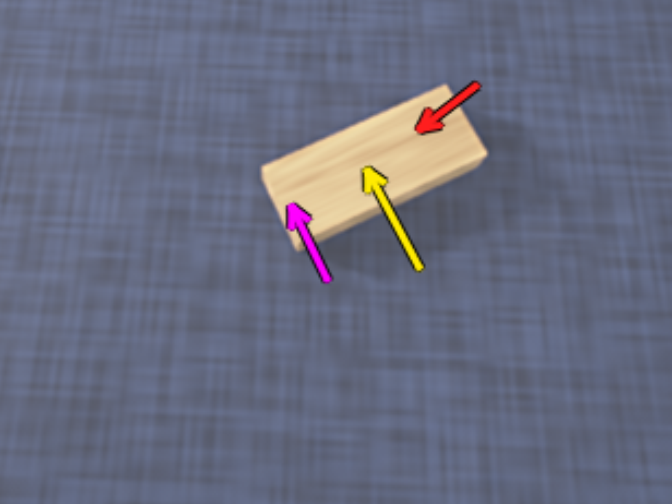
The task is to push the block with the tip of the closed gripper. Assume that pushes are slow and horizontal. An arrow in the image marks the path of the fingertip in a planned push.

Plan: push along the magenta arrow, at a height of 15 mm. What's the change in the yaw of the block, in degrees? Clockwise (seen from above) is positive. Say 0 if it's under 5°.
21
